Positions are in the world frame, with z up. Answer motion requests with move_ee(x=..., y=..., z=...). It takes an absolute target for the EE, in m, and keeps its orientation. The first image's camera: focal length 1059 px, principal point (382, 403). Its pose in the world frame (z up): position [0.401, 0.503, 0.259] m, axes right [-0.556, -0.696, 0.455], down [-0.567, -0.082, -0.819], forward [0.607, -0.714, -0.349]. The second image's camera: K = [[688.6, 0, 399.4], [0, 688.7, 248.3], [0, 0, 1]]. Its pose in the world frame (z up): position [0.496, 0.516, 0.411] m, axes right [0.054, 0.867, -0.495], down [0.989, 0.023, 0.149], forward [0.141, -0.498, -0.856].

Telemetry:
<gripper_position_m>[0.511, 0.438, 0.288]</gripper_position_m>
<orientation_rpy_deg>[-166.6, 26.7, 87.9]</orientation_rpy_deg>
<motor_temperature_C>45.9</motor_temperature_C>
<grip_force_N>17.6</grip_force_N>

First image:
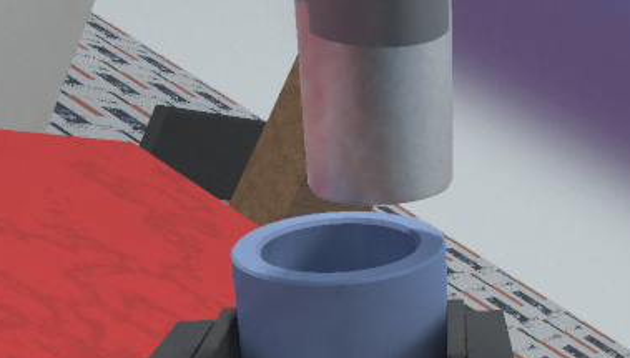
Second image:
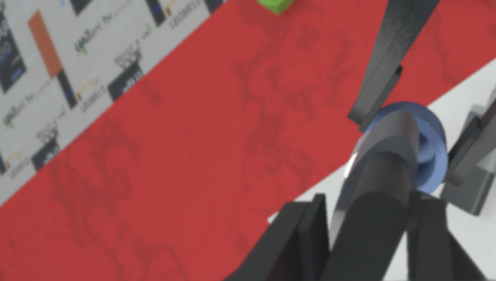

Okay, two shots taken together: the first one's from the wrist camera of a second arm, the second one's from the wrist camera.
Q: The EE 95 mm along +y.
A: move_ee(x=0.511, y=0.533, z=0.288)
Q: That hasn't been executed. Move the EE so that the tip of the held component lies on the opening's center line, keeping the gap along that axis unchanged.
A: move_ee(x=0.514, y=0.442, z=0.285)
